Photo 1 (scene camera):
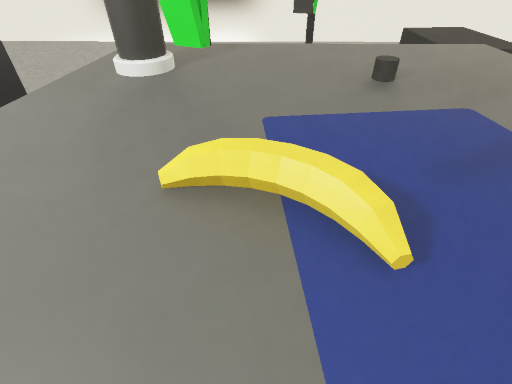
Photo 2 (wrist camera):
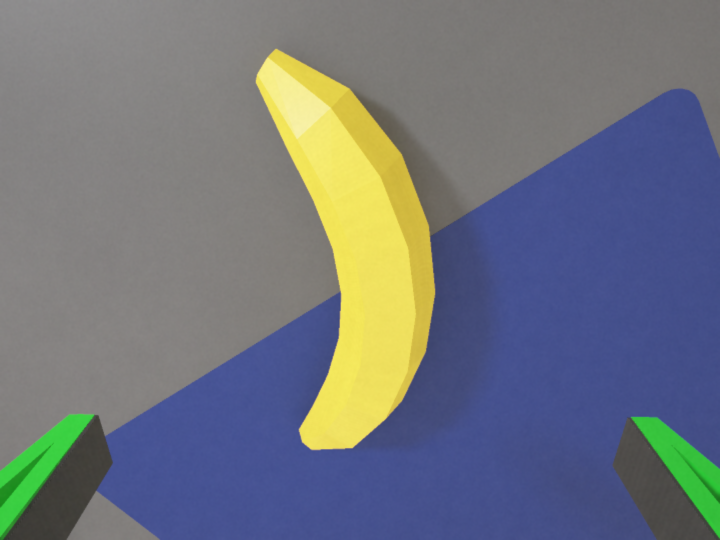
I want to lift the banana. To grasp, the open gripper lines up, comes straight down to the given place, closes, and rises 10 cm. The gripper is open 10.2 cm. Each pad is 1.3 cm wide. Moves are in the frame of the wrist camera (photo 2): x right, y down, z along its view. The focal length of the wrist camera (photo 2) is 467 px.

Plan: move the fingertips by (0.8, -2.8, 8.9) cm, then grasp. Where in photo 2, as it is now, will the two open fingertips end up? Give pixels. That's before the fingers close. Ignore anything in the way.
(249, 283) and (512, 284)

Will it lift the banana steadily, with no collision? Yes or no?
Yes

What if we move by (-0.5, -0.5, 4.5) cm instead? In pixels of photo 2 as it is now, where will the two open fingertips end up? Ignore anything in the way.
(172, 365) and (517, 367)

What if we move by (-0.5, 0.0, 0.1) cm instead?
(85, 437) and (594, 440)

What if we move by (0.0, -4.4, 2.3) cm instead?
(156, 228) and (567, 229)

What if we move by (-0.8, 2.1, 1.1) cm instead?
(96, 512) and (553, 515)

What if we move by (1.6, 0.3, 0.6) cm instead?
(198, 441) and (681, 443)
